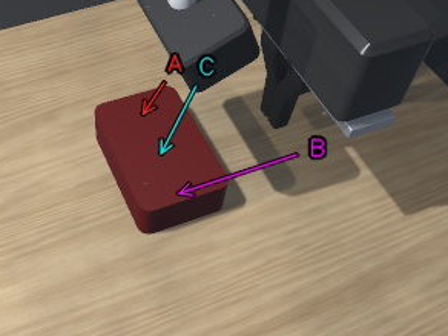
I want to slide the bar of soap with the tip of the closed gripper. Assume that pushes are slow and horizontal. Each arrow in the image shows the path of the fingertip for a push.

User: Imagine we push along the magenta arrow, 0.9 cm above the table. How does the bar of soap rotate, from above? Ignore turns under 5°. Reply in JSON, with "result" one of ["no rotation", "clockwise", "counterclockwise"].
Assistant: {"result": "clockwise"}

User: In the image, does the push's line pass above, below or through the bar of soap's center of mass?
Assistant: Below it

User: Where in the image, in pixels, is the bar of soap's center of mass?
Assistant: [157, 156]
